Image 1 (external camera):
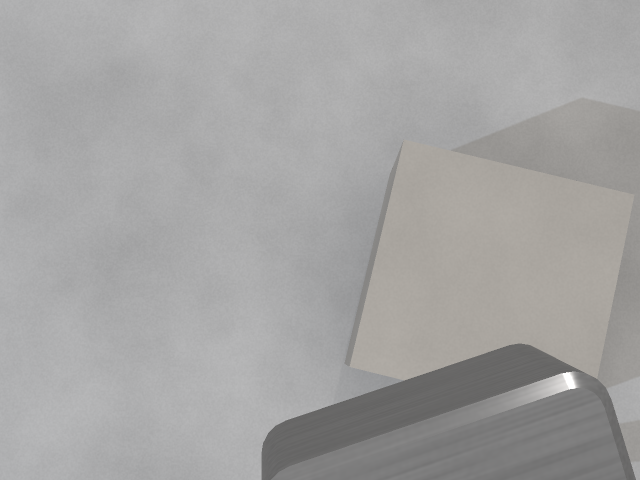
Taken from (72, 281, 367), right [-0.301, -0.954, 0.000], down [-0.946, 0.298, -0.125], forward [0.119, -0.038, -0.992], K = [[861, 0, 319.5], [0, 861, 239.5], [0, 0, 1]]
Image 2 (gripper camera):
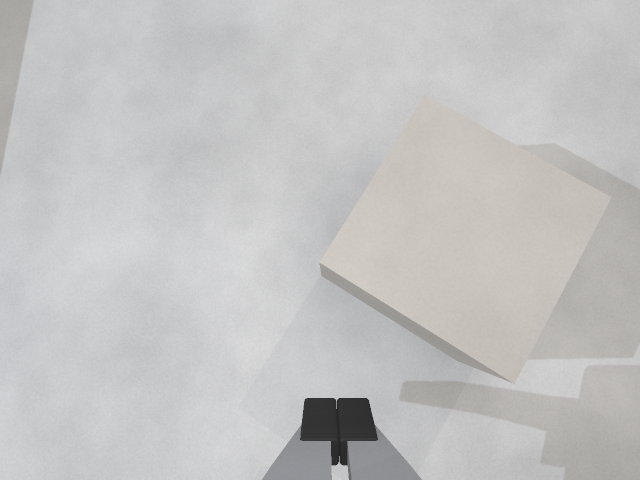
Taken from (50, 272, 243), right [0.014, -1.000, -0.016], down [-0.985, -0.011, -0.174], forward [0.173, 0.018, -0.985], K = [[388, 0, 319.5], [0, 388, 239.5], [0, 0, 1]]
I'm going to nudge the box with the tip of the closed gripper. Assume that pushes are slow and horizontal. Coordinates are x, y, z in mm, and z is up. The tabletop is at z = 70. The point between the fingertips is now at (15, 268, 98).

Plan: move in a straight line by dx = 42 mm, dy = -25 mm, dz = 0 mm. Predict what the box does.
It slides along with almost no turn.

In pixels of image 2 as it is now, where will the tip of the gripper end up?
(403, 289)
